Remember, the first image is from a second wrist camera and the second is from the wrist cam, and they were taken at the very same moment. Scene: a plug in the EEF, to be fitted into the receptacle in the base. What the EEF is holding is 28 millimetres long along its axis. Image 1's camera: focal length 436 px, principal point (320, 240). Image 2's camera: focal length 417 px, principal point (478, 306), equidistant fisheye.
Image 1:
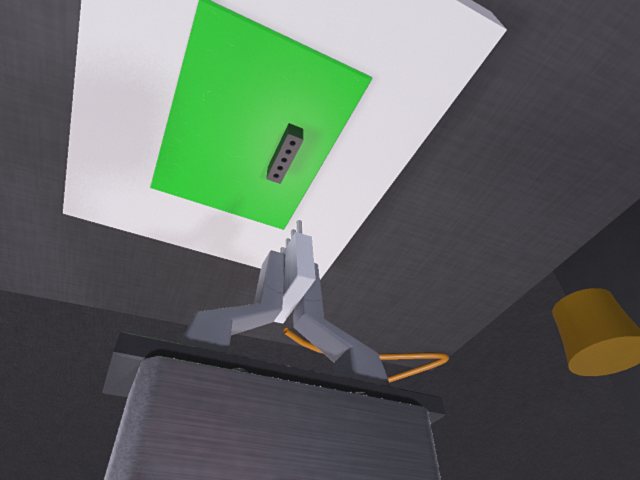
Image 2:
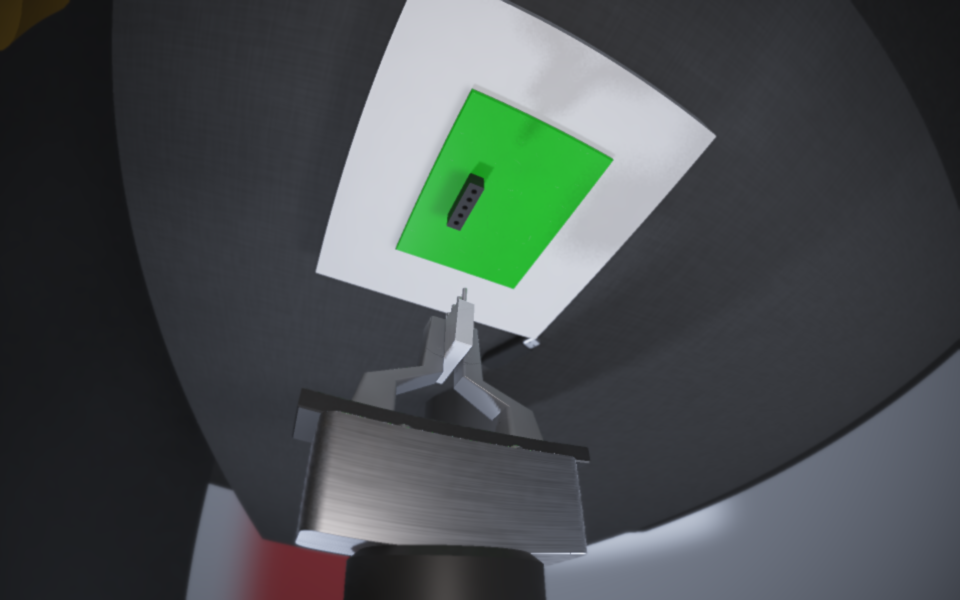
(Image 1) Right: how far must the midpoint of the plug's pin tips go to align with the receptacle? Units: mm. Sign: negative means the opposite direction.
-2.8

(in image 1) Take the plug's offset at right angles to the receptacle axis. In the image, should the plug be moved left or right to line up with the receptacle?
Left

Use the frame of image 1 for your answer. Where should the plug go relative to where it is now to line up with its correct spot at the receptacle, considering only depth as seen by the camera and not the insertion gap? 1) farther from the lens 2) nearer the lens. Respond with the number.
1

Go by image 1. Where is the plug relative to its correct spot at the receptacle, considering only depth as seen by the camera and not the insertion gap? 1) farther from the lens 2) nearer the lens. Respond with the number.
2

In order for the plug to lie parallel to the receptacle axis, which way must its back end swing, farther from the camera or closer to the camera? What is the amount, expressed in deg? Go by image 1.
1 deg closer

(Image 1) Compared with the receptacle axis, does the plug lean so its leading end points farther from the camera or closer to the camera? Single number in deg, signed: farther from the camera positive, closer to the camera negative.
-1

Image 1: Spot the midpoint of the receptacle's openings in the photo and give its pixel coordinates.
(284, 160)

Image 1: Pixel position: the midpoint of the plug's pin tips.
(287, 239)

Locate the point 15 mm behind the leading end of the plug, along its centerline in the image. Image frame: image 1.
(289, 271)

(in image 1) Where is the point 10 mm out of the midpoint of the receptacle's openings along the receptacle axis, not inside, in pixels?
(283, 173)

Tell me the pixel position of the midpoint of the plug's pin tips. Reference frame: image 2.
(454, 305)

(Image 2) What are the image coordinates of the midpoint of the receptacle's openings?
(464, 208)

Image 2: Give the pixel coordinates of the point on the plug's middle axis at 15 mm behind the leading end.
(450, 336)

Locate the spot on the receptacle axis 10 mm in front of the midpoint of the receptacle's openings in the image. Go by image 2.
(464, 220)

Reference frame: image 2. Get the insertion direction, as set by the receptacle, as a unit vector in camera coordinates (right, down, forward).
[-0.01, -0.75, 0.66]

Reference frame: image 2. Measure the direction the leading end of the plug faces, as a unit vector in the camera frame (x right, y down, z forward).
[0.04, -0.73, 0.68]

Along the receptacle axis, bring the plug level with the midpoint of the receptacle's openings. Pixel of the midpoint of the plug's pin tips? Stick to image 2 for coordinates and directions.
(458, 217)

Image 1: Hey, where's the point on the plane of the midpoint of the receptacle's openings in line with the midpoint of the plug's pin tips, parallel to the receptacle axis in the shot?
(290, 150)

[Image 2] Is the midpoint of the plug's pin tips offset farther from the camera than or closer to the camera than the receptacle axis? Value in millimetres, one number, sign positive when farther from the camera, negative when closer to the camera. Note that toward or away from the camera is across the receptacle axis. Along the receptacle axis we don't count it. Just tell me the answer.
+5.5

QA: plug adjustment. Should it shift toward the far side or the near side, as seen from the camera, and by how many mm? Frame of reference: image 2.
Near side, 5.5 mm
